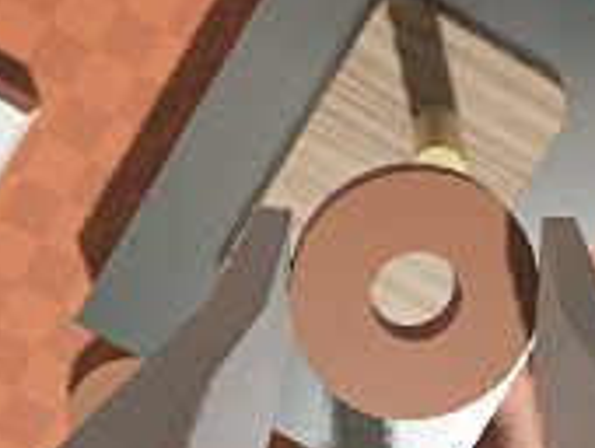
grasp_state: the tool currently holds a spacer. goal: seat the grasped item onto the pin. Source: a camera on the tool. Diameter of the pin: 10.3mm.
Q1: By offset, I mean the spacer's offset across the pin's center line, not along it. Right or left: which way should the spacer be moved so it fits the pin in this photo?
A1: right
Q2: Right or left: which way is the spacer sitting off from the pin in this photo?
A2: left
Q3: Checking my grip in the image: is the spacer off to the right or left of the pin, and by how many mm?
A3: Left, 3.8 mm
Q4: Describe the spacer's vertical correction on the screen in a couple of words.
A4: Move it down
